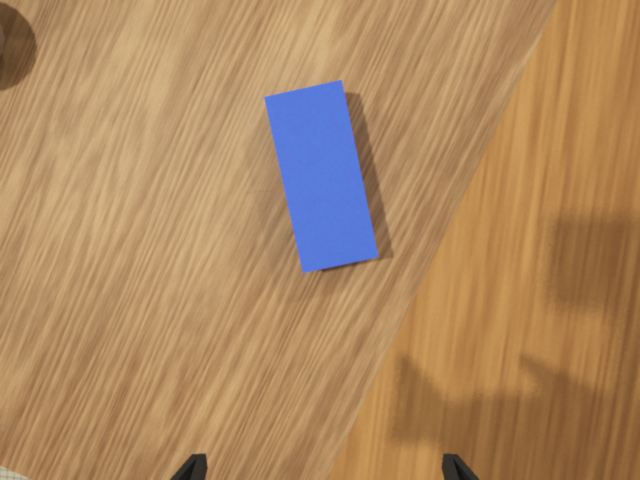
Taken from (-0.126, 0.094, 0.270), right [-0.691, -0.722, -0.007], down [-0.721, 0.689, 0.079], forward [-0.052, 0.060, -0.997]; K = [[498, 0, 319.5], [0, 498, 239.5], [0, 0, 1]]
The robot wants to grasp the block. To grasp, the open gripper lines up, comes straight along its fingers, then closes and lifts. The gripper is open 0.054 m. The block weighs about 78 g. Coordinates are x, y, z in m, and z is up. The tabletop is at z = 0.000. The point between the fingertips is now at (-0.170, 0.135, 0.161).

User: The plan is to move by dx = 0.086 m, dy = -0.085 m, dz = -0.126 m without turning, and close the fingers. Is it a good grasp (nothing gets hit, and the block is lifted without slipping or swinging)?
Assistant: No.
